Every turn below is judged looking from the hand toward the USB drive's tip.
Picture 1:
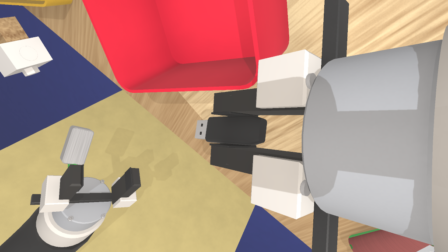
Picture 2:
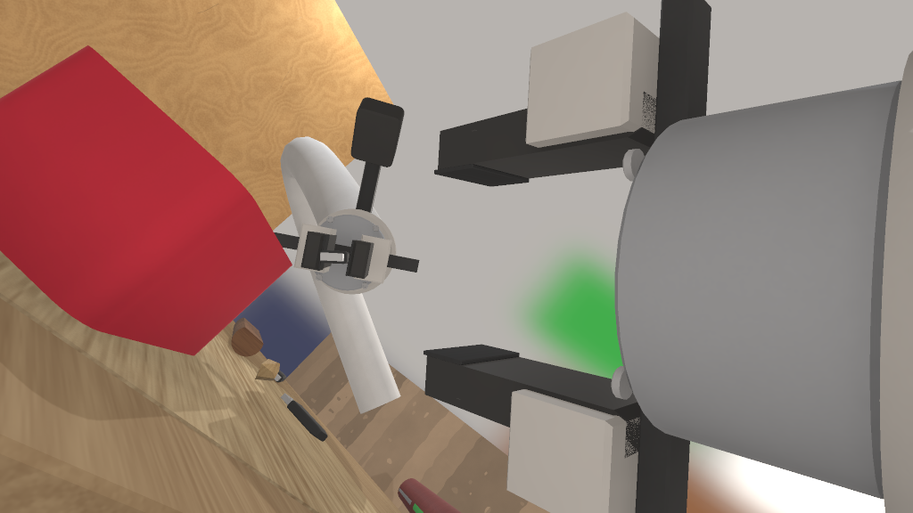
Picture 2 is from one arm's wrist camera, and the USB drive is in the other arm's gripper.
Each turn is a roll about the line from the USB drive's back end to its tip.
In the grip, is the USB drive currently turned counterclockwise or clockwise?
Clockwise
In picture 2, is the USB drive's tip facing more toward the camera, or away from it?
Toward
